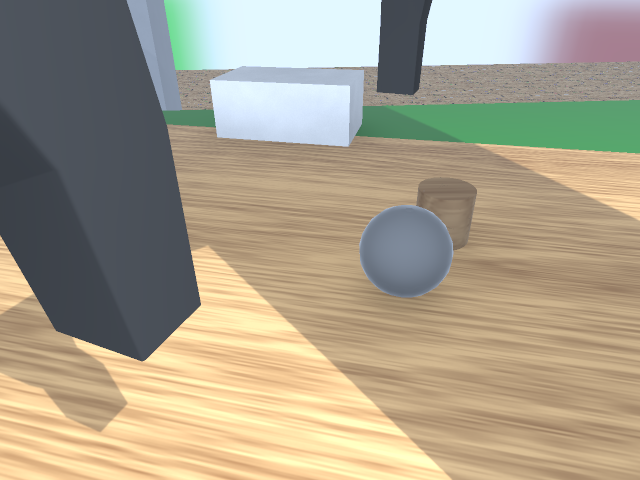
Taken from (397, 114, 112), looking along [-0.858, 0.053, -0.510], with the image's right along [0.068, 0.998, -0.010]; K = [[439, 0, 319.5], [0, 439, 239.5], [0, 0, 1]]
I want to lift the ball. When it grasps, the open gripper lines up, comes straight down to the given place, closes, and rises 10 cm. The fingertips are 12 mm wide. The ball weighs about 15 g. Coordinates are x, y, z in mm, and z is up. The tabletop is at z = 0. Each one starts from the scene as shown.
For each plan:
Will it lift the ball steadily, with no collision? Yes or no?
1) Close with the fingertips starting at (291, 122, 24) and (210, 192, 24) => No
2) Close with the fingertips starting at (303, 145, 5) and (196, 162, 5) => Yes
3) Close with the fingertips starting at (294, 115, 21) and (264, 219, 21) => No
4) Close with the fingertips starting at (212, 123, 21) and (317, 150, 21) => No
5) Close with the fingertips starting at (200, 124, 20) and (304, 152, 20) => No
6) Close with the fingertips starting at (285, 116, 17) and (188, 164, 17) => No
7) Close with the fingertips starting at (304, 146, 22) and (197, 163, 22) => Yes
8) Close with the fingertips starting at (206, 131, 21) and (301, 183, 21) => Yes
